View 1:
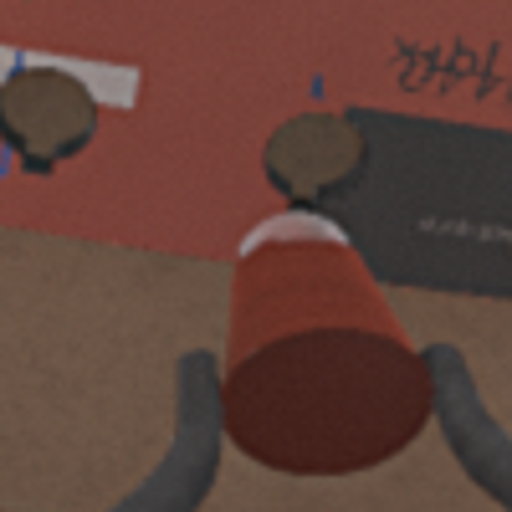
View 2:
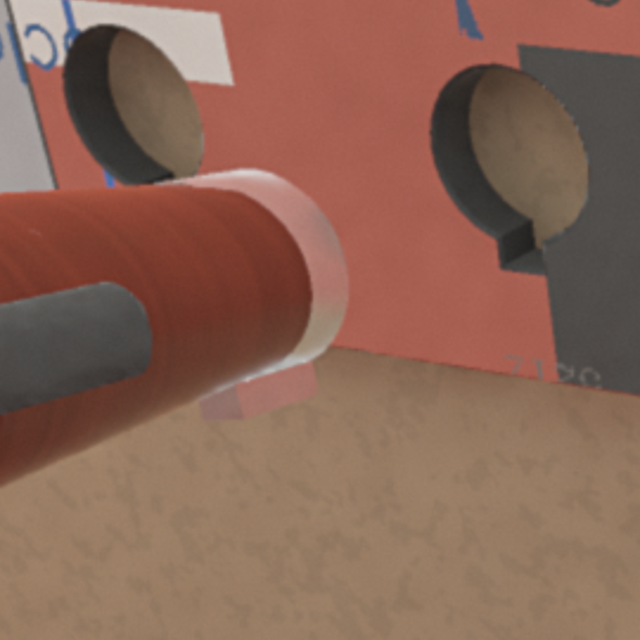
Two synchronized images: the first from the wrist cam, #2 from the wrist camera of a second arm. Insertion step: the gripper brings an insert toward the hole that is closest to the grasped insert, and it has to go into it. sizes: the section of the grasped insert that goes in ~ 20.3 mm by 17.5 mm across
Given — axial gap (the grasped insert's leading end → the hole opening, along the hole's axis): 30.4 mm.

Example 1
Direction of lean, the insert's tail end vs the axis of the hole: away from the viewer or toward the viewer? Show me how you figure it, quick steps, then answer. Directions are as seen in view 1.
If it were straight, the insert would be seen about 34° from end-on
It's seen about 26° from end-on
Its tail end leans 34 - 26 = 8° toward the viewer, so its tip points away from the viewer
So: toward
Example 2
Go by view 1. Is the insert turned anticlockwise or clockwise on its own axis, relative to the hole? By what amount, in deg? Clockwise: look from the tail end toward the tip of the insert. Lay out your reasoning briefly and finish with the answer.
Across its tip, its midline runs from (241, 262) to (346, 261)
Matched to the hole, that would run from (242, 254) to (345, 269)
So it's rolled about 10° anticlockwise
So: 10° anticlockwise
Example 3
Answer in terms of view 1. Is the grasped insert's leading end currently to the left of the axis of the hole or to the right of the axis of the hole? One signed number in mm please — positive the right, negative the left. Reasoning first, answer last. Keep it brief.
Tip at (294, 262), hole at (316, 159)
Gap along the axis ≈ 30.4 mm
Pushed straight in, it lands at (283, 166)
Its miss has a component of 33.4 px to the left
Scale that way ≈ 5.67 px/mm
Offset = 33.4 / 5.67 = 5.9 mm
So: -5.9
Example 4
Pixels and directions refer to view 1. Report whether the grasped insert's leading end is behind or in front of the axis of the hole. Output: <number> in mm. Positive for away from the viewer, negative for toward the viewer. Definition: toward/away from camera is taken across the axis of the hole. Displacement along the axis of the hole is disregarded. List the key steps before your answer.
View 1: tip at (294, 262), hole at (316, 159)
View 2: tip at (271, 268), hole at (508, 158)
Let g be the gap along the axis, d the offset away from view 1's camera, and s the offset to the right in view 1
s ≈ -5.9 mm
In view 1 it looks 15.3 mm out along the axis: 0.49 g + 0.87 d + 0.02 s = 15.3
In view 2 it looks 23.4 mm out along the axis: 0.62 g + 0.09 d - 0.78 s = 23.4
Solving: g = 30.2 mm, d = 0.7 mm
So: 0.7
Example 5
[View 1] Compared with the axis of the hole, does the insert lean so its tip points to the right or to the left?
left
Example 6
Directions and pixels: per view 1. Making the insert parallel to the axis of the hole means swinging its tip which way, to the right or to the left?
right
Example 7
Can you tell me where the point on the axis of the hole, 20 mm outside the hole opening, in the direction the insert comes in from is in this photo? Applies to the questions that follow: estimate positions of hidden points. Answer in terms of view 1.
(325, 218)
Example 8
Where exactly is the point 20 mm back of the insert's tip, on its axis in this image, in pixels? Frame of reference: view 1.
(308, 321)
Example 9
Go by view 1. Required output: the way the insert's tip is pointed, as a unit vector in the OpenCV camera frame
[0.00, -0.23, 0.97]
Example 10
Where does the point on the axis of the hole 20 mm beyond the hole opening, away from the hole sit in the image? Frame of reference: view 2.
(387, 214)
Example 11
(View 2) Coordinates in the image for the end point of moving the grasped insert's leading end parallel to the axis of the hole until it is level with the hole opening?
(467, 176)
